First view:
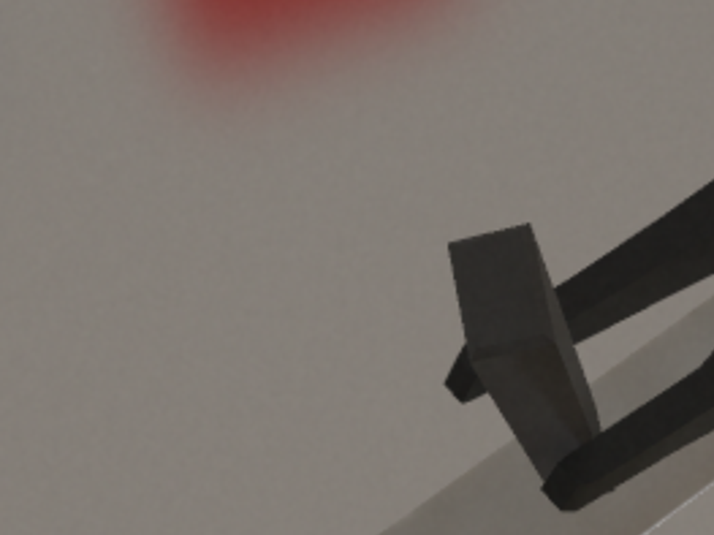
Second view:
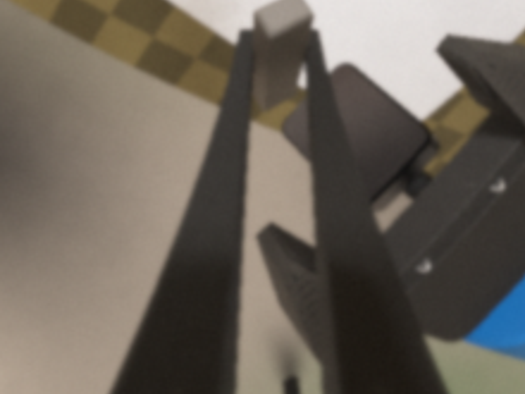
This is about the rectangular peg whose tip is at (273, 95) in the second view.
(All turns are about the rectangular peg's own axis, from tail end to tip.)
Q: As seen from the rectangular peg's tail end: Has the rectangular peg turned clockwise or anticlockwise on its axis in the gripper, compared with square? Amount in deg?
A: 31° anticlockwise
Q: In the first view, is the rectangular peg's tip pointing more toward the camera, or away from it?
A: Toward
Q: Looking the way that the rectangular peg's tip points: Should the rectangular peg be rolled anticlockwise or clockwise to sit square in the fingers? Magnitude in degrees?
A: 31° clockwise
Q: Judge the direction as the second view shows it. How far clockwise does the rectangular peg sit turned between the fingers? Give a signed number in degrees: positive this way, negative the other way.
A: -31
